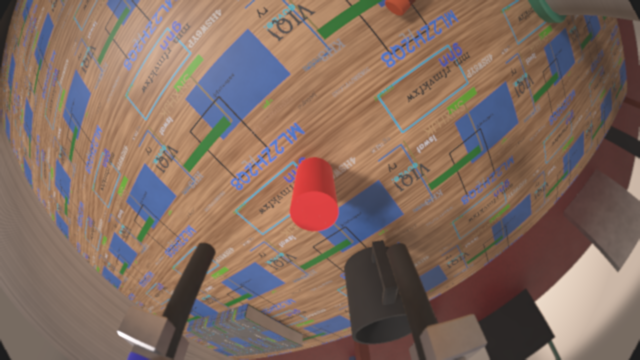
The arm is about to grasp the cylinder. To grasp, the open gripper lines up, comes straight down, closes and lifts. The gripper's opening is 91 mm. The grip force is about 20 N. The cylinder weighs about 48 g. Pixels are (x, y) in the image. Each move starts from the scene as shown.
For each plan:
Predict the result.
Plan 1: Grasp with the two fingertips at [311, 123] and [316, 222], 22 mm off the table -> It's held firmly, and lifts cleanly.
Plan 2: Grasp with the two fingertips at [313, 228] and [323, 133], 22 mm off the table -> It's held firmly, and lifts cleanly.
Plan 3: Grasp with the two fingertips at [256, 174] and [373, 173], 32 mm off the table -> It slips out as the fingers close.
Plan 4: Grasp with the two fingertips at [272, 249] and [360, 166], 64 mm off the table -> The fingers miss it, and close on air.
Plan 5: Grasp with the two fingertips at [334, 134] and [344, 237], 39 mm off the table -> It slips out as the fingers close.
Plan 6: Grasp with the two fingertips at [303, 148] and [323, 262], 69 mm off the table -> The fingers miss it, and close on air.
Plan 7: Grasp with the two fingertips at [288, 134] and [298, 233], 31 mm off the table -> It slips out as the fingers close.
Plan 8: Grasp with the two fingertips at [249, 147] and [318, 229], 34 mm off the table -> A finger catches its edge, and pushes it aside.
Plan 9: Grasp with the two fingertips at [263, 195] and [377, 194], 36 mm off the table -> It's held firmly, and lifts cleanly.
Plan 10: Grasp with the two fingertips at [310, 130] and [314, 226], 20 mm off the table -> It's held firmly, and lifts cleanly.
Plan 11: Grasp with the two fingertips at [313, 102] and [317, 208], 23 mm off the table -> It's held firmly, and lifts cleanly.
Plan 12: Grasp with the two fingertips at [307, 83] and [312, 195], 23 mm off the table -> A finger hits the cylinder on the way in.
